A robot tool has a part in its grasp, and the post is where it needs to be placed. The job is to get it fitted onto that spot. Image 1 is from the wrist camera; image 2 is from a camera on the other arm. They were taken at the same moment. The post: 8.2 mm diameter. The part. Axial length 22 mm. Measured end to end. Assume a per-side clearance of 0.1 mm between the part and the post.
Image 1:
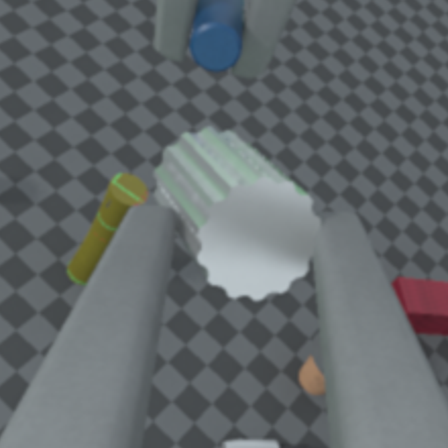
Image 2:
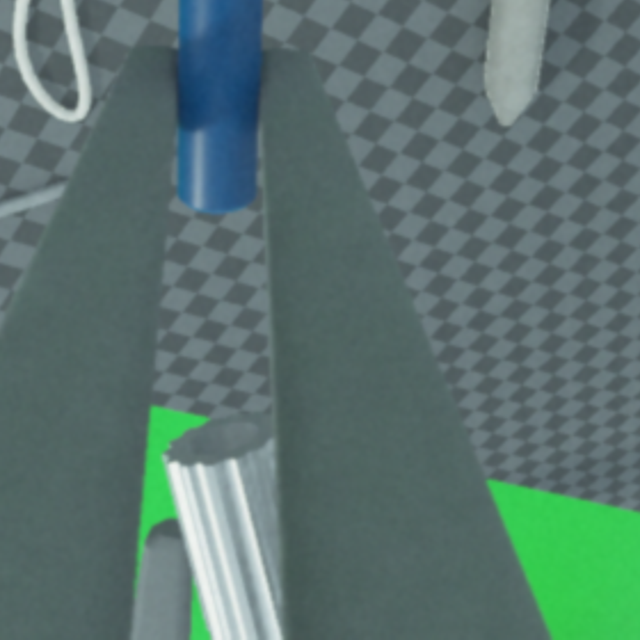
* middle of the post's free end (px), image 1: (215, 49)
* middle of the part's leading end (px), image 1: (207, 181)
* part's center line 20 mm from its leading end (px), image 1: (255, 235)
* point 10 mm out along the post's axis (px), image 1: (212, 75)
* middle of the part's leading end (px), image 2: (222, 438)
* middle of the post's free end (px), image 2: (216, 198)
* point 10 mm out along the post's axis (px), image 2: (214, 285)
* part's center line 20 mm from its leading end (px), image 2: (264, 600)
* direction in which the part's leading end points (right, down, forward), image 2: [-0.24, -0.97, -0.05]
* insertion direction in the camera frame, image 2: [0.02, -0.95, -0.32]
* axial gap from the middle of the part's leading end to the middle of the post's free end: 32.7 mm
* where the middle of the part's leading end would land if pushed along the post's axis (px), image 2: (229, 180)
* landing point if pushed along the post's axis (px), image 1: (217, 78)
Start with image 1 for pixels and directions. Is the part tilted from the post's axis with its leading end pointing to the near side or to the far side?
far side
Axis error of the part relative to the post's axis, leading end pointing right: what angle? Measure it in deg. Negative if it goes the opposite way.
-17
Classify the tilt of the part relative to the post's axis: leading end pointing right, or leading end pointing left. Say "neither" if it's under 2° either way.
left
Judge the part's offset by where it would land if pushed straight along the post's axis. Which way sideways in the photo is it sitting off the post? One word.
right
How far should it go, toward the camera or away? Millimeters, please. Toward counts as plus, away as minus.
+4.8 mm
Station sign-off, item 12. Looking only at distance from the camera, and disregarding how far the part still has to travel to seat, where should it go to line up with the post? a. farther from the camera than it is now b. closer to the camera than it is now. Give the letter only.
b
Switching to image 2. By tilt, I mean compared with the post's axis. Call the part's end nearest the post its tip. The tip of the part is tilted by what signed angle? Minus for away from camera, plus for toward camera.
-16°
